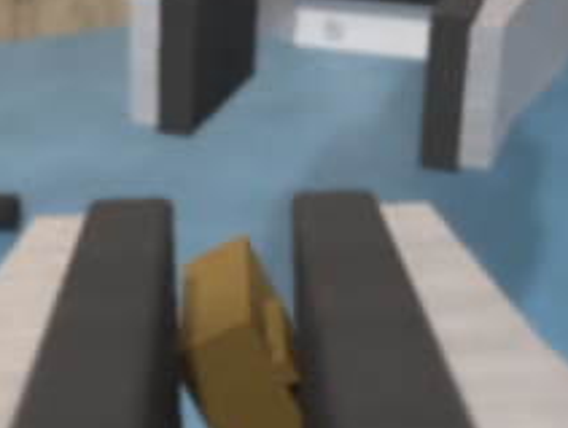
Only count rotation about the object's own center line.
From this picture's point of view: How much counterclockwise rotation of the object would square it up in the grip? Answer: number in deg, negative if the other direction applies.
-25

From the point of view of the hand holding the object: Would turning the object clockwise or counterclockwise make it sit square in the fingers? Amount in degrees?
Clockwise, 25 deg

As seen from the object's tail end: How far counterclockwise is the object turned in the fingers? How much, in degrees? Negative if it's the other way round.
+25

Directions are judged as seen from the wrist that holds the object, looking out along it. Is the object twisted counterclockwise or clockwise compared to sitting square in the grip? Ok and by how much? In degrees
Counterclockwise, 25 deg
